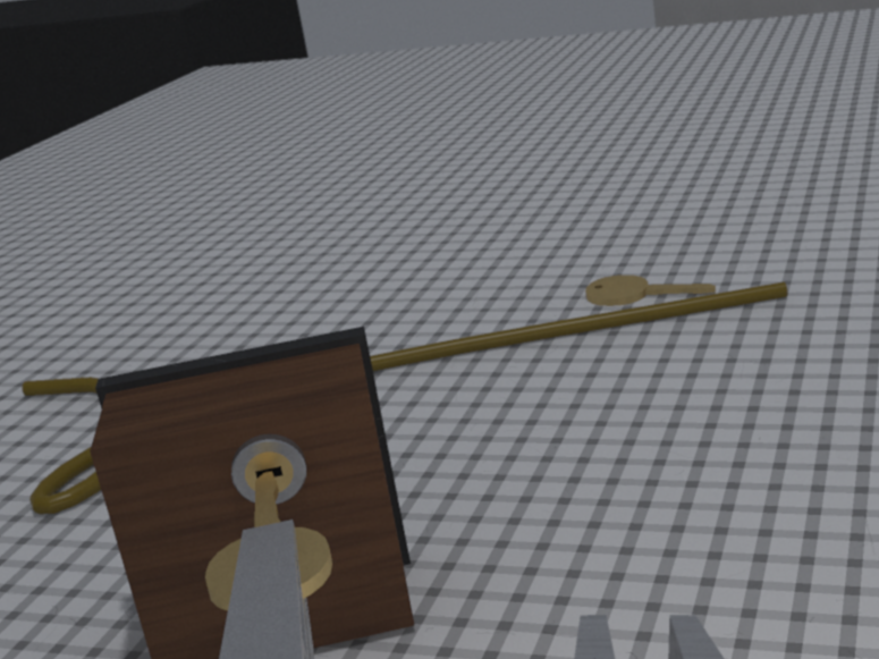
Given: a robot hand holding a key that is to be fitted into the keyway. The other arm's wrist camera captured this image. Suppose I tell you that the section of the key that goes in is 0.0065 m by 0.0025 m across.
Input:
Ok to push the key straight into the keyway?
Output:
Yes. It's lined up and straight, so push it straight in.
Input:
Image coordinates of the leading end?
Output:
x=269, y=476
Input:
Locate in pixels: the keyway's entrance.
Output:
x=269, y=473
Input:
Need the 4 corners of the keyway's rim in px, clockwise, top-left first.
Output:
x=255, y=471, x=280, y=466, x=283, y=475, x=257, y=480
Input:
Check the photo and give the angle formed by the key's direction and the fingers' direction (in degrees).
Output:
0
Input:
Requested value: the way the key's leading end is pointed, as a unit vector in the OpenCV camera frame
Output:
[-0.17, -0.34, 0.93]
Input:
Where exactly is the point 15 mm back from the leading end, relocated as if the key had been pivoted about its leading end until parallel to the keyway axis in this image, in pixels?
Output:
x=269, y=504
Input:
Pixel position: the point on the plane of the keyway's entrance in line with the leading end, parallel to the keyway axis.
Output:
x=269, y=472
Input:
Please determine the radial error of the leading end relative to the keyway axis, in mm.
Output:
0.1
